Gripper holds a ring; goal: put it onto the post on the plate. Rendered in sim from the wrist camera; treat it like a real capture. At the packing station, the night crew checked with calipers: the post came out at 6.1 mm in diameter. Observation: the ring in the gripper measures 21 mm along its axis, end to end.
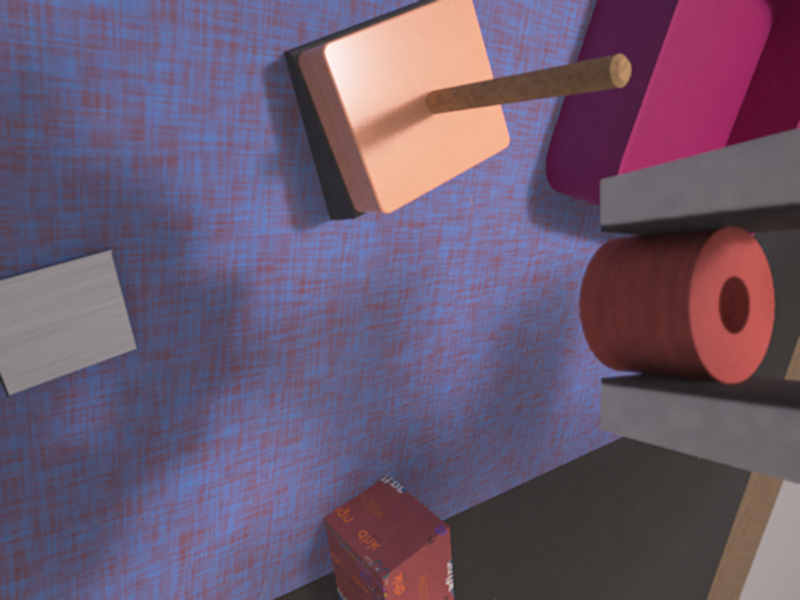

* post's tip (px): [624, 70]
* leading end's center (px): [623, 304]
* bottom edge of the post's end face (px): [624, 81]
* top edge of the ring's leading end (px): [618, 237]
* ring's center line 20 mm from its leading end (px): [730, 305]
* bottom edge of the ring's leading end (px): [627, 370]
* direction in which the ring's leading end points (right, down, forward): [-0.56, 0.00, 0.83]
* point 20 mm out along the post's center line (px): [727, 52]
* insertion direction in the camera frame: [-0.58, -0.14, 0.81]

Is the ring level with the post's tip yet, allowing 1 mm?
no
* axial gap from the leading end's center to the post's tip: 9 mm
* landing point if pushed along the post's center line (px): [583, 297]

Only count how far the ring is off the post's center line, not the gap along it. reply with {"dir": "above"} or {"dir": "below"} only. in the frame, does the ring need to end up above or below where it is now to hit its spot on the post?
{"dir": "above"}

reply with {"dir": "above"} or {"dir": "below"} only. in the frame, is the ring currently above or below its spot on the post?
{"dir": "below"}

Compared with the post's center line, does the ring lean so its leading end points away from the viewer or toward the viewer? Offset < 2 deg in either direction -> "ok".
ok

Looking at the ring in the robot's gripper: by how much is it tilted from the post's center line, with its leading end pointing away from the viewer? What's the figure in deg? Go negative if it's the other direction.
1

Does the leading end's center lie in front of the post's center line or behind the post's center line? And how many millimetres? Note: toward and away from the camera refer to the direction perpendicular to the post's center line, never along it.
in front, 9 mm
